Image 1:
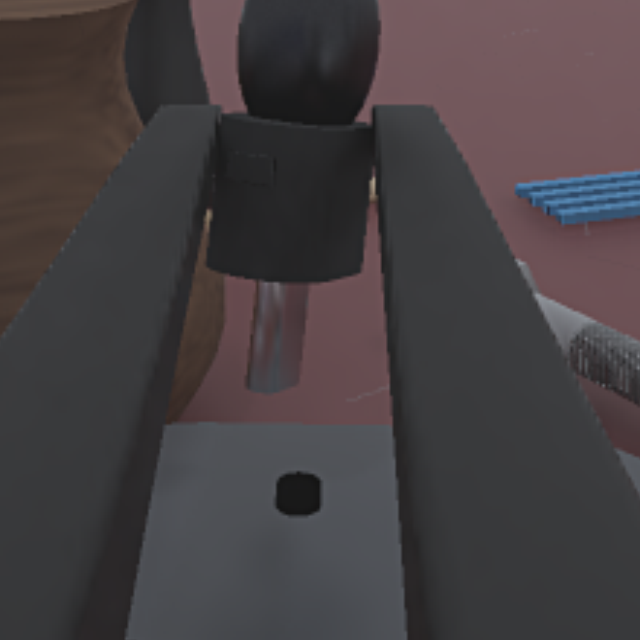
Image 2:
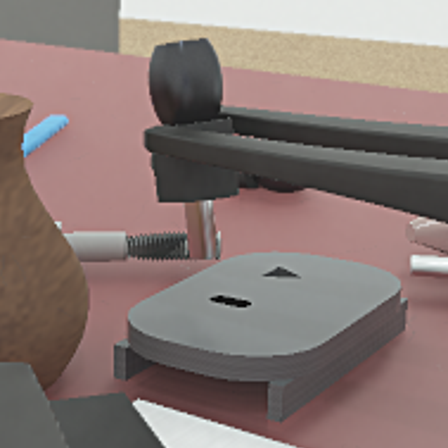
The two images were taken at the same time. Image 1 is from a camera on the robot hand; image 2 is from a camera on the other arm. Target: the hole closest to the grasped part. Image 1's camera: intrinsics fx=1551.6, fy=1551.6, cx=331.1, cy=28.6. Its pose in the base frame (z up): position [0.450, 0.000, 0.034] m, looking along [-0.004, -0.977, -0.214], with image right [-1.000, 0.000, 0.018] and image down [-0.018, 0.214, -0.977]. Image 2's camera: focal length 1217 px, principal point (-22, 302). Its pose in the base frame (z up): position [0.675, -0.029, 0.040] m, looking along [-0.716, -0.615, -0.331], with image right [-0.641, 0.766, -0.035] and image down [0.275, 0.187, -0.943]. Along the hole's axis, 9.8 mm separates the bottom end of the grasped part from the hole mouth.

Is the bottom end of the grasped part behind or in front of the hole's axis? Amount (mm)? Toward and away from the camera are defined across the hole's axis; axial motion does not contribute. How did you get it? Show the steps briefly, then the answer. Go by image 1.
Image 1: lower end at (272, 385), hole at (298, 493)
Image 2: lower end at (204, 257), hole at (230, 301)
Let g be the gap along the axis, d the offset away from image 1's camera, and s the offset to the right in image 1
s ≈ -2.9 mm
In image 1 it looks 11.0 mm out along the axis: 0.87 g + 0.49 d = 11.0
In image 2 it looks -5.9 mm across the axis (right is positive): -0.89 d + 0.45 s = -5.9
Solving: g = 9.7 mm, d = 5.2 mm
Answer: behind, 5.2 mm
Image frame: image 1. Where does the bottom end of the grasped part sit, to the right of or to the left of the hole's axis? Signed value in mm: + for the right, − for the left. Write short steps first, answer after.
Lower end at (272, 385), hole at (298, 493)
Gap along the axis ≈ 9.8 mm
Pushed straight in, it lands at (271, 469)
Its miss has a component of 27.3 px to the left
Scale that way ≈ 9.36 px/mm
Offset = 27.3 / 9.36 = 2.9 mm
Answer: -2.9
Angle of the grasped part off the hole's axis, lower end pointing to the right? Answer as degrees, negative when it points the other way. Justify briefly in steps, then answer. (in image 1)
Lower end at (272, 385)
30 mm back along its center line: (302, 107)
If it were straight, that would be at (275, 115)
The difference has a component of 26.4 px to the right
At about 9.53 px/mm, that's 26.4 / 9.53 = 2.8 mm
Its rear end leans asin(2.8 / 30) = 5° that way, so its lower end points to the left
Answer: -5
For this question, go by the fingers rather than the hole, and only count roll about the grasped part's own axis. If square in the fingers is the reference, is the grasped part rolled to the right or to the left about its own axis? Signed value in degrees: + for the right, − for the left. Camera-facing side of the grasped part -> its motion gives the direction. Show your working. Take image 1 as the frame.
Across its lower end, its midline runs from (258, 382) to (286, 389)
Square in the fingers, that would run from (256, 384) to (288, 387)
So it's rolled about 26° to the left
Answer: -26
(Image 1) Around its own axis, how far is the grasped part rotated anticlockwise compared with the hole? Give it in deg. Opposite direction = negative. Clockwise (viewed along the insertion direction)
-27
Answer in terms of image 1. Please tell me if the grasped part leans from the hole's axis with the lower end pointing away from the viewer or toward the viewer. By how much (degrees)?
toward, 12°
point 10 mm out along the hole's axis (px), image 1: (300, 405)
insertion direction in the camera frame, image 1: [-0.02, 0.98, 0.21]
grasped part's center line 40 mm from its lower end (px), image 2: (183, 69)
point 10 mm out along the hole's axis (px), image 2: (232, 257)
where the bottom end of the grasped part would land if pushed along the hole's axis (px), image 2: (202, 300)
